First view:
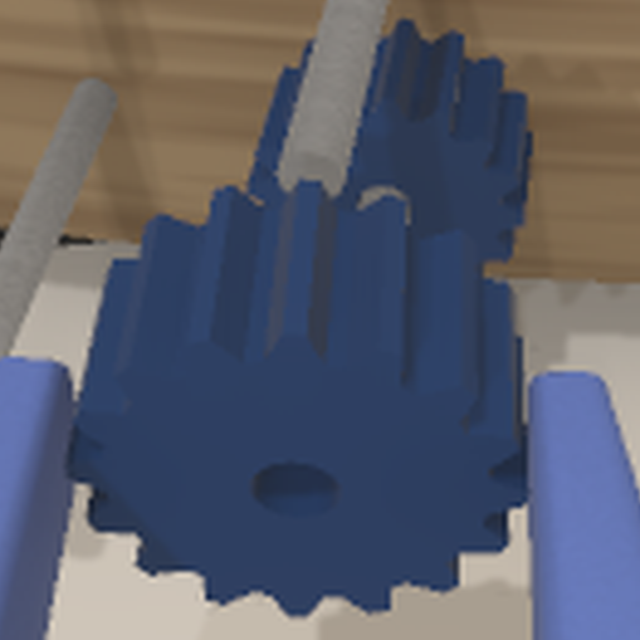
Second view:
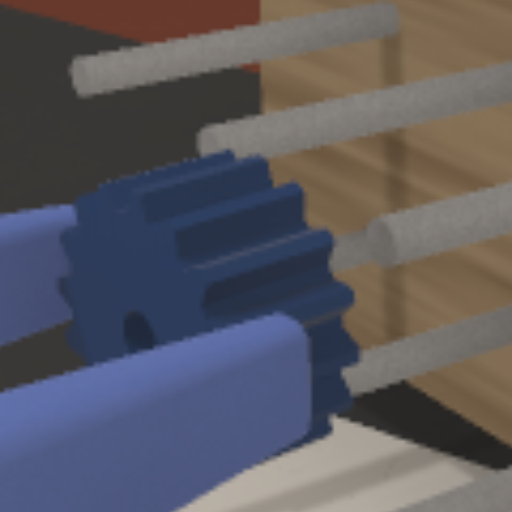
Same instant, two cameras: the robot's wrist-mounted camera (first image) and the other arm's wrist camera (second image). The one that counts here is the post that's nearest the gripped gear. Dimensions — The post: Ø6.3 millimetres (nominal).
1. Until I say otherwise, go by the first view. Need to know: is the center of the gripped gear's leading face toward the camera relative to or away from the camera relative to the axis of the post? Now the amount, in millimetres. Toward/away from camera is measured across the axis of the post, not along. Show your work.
The first view: leading end at (309, 335), post at (310, 177)
The second view: leading end at (262, 298), post at (381, 242)
Let g be the gap along the axis, d the offset away from the first view's camera, and s the offset to the right in the first view
s ≈ 3.3 mm
In the first view it looks 13.2 mm out along the axis: 0.67 g + 0.74 d - 0.01 s = 13.2
In the second view it looks 2.6 mm across the axis (down is positive): 0.77 d + 0.63 s = 2.6
Solving: g = 19.0 mm, d = 0.7 mm
Answer: Away, 0.7 mm
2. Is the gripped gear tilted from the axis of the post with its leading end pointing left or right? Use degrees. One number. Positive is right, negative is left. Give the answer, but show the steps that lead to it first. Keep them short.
Leading end at (309, 335)
10 mm back along its center line: (301, 422)
If it were straight, that would be at (288, 421)
The difference has a component of 12.7 px right
At about 12.62 px/mm, that's 12.7 / 12.62 = 1.0 mm
Its rear end leans asin(1.0 / 10) = 6° that way, so its leading end points left
Answer: -6
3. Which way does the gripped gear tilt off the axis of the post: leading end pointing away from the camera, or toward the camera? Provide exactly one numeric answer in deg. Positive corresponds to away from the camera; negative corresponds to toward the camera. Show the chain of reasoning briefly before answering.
If it were straight, the gripped gear would be seen about 47° from end-on
It's seen about 46° from end-on
Its rear end leans 47 - 46 = 1° toward the camera, so its leading end points away from the camera
Answer: 1
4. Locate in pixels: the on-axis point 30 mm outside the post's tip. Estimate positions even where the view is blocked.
(247, 414)
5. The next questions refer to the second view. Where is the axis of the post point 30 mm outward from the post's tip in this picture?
(167, 300)
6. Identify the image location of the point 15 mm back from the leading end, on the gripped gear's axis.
(156, 334)
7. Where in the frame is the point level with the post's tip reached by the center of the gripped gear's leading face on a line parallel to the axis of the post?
(395, 261)
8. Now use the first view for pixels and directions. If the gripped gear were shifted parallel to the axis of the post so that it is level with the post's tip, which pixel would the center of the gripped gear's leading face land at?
(343, 191)
